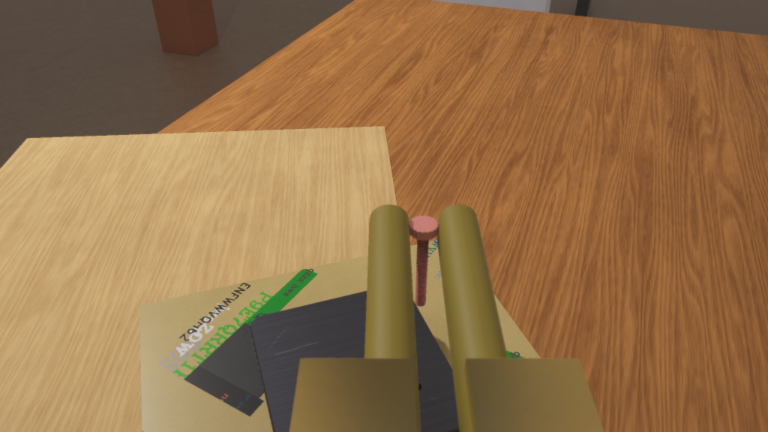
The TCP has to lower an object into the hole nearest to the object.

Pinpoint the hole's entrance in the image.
(416, 387)
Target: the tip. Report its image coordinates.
(420, 303)
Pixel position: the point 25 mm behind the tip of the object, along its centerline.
(423, 228)
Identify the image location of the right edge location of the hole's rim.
(421, 387)
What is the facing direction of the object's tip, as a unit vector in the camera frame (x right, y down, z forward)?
[0.00, 0.82, 0.58]
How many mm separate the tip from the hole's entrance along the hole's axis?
34.7 mm
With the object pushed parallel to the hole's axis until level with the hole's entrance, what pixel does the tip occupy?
(416, 387)
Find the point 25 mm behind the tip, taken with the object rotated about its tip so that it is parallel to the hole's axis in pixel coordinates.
(423, 228)
